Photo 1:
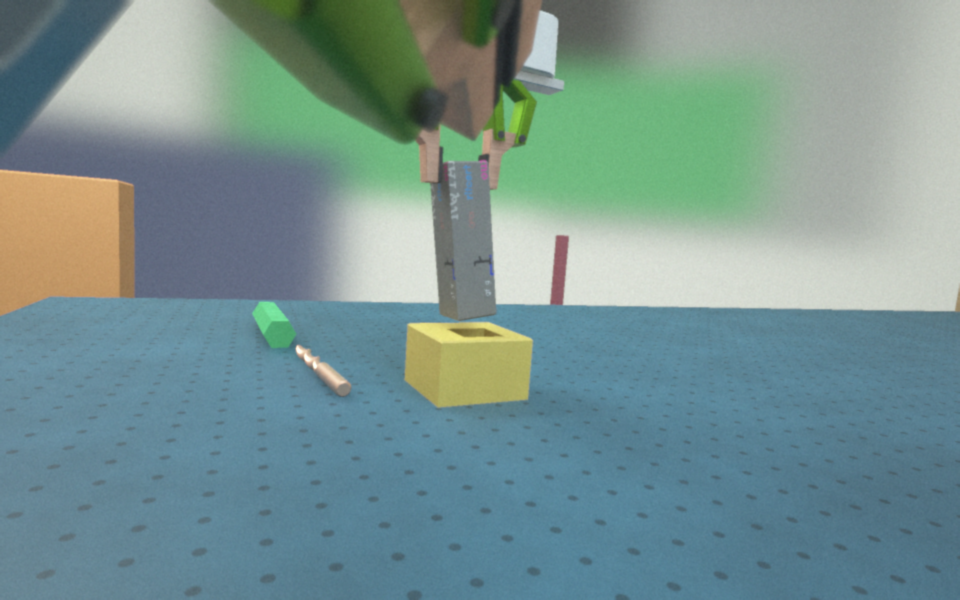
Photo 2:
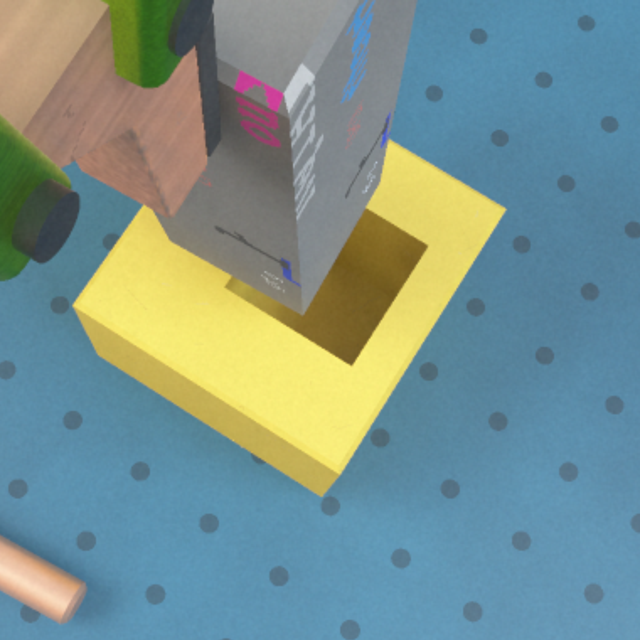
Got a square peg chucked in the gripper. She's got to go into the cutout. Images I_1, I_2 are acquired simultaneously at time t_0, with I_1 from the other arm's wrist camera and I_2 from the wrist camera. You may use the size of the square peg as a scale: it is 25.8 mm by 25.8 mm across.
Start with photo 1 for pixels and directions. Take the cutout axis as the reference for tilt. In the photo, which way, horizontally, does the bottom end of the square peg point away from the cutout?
Right
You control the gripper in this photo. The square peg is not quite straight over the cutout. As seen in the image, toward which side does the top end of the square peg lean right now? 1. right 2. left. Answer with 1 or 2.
2
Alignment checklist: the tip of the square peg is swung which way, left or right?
right
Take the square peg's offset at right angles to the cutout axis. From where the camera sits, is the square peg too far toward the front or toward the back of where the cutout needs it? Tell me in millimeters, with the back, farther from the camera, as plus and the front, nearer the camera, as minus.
+10.3 mm
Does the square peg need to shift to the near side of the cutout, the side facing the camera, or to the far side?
near
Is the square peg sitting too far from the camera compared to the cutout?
Yes
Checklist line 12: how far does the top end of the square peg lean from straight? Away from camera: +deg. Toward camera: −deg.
-3°
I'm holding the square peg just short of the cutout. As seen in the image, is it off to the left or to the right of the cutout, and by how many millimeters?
To the left, 5.0 mm
